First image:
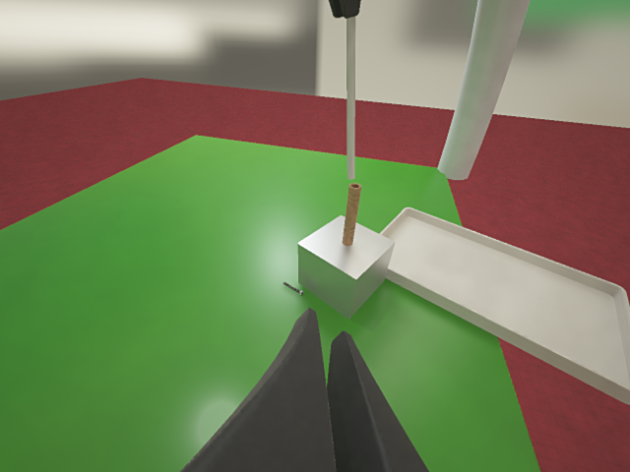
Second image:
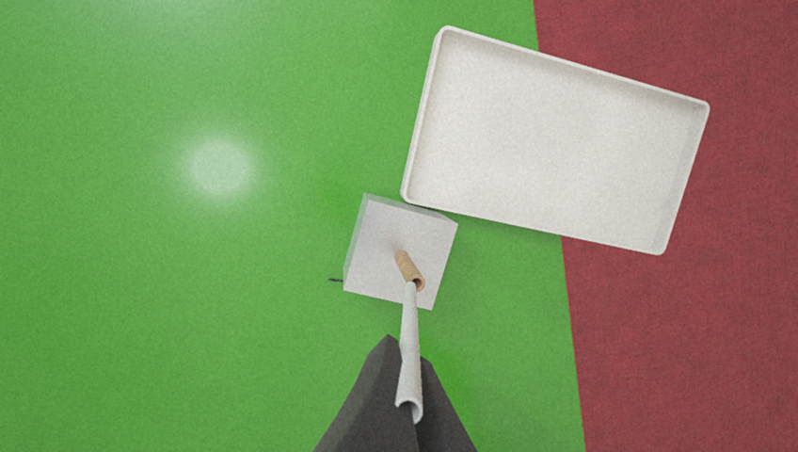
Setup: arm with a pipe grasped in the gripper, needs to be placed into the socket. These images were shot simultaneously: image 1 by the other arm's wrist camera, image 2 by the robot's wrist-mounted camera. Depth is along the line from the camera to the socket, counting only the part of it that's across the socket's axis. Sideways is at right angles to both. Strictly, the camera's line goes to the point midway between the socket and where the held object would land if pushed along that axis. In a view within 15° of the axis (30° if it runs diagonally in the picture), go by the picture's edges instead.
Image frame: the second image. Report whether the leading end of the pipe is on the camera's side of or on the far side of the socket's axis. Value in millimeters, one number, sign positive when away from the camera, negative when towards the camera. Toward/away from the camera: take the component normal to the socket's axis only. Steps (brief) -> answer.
The second image: leading end at (410, 286), socket at (416, 283)
The first image: leading end at (350, 178), socket at (355, 185)
Let g be the gap along the axis, d the offset away from the second image's camera, and s the offset to the right in the second image
s ≈ -4.0 mm
In the second image it looks -0.3 mm out along the axis: 0.36 g + 0.93 d + 0.02 s = -0.3
In the first image it looks 5.5 mm out along the axis: 0.89 g - 0.44 d + 0.1 s = 5.5
Solving: g = 5.5 mm, d = -2.4 mm
Final answer: -2.4

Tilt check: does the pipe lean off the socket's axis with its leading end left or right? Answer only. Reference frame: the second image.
right

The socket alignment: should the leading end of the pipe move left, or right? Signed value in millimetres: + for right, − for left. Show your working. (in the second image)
Leading end at (410, 286), socket at (416, 283)
Gap along the axis ≈ 5.4 mm
Pushed straight in, it lands at (408, 283)
Its miss has a component of 6.9 px left
Scale that way ≈ 1.74 px/mm
Offset = 6.9 / 1.74 = 4.0 mm
Final answer: 4.0

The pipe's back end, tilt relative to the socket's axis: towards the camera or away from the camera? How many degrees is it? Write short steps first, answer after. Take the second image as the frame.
Leading end at (410, 286)
50 mm back along its center line: (410, 308)
If it were straight, that would be at (429, 324)
The difference has a component of 22.4 px towards the camera
At about 2.13 px/mm, that's 22.4 / 2.13 = 10.5 mm
Its back end leans asin(10.5 / 50) = 12° that way, so its leading end points away from the camera
Final answer: 12° towards
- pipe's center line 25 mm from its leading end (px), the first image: (350, 146)
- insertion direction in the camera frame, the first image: [-0.05, 0.78, 0.62]
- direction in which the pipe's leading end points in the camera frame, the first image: [0.05, 0.89, 0.45]
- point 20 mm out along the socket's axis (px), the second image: (423, 296)
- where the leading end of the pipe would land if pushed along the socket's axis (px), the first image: (350, 184)

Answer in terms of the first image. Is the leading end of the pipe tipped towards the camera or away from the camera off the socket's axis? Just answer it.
towards

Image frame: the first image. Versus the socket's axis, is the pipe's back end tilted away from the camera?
yes
